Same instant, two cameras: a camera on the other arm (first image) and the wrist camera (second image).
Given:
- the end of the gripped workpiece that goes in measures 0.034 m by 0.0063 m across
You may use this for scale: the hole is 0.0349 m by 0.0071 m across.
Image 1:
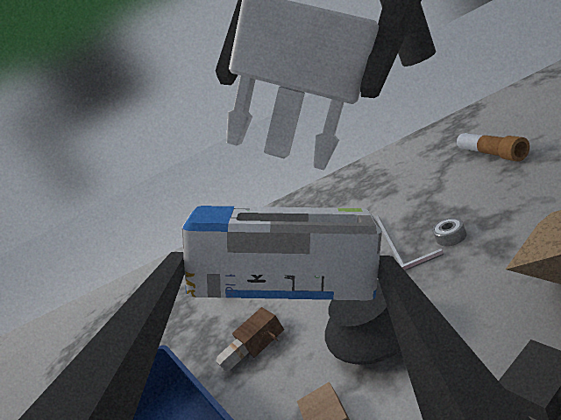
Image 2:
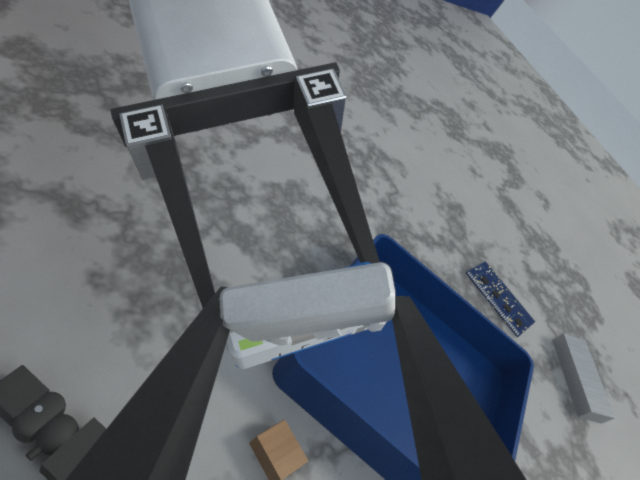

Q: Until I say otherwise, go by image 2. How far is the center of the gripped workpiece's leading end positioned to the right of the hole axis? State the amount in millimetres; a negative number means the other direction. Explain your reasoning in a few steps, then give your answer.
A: Leading end at (327, 327), hole at (290, 305)
Gap along the axis ≈ 15.1 mm
Pushed straight in, it lands at (323, 339)
Its miss has a component of 39.0 px to the right
Scale that way ≈ 3.09 px/mm
Offset = 39.0 / 3.09 = 12.6 mm
Answer: 12.6

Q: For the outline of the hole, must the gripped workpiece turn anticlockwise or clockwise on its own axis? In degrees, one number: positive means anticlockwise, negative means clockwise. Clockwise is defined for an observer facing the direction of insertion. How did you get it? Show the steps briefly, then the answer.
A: Across its leading end, its midline runs from (276, 335) to (379, 319)
Matched to the hole, that would run from (278, 345) to (377, 309)
So it's rolled about 11° clockwise
Answer: 11

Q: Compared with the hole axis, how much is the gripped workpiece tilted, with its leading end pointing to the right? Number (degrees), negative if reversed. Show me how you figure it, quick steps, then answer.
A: Leading end at (327, 327)
30 mm back along its center line: (312, 306)
If it were straight, that would be at (339, 296)
The difference has a component of 23.8 px to the left
At about 4.22 px/mm, that's 23.8 / 4.22 = 5.6 mm
Its rear end leans asin(5.6 / 30) = 11° that way, so its leading end points to the right
Answer: 11

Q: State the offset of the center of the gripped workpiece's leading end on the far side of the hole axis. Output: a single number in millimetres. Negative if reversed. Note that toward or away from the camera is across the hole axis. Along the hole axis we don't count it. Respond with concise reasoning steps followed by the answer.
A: Image 2: leading end at (327, 327), hole at (290, 305)
Image 1: leading end at (276, 155), hole at (298, 217)
Let g be the gap along the axis, d the offset away from image 2's camera, and s the offset to the right in image 2
s ≈ 12.6 mm
In image 2 it looks -5.8 mm out along the axis: 0.29 g + 0.95 d - 0.13 s = -5.8
In image 1 it looks 18.7 mm out along the axis: 0.94 g - 0.29 d + 0.15 s = 18.7
Solving: g = 15.1 mm, d = -9.0 mm
Answer: -9.0

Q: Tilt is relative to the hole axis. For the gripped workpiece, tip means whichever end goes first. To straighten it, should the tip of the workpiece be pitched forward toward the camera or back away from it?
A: The tip should be pitched forward toward the camera.

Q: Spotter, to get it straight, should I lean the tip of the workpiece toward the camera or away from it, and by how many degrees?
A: Toward the camera, 7°

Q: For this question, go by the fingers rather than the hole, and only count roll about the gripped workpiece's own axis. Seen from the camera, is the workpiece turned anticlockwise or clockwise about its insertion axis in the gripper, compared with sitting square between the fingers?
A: Anticlockwise

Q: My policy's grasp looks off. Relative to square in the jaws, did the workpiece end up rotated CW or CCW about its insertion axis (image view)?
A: CCW
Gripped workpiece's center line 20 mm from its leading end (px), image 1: (292, 88)
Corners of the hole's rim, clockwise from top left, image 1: (238, 212), (358, 214), (362, 222), (235, 220)
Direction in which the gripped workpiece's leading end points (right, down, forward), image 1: [-0.24, 0.93, 0.30]
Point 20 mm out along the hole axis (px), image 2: (292, 285)
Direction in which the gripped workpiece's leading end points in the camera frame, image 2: [0.13, 0.33, 0.93]
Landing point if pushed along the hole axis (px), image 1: (275, 202)

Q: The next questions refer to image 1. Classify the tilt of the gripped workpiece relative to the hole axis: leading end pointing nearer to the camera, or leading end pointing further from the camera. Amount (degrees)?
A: Nearer, 1°
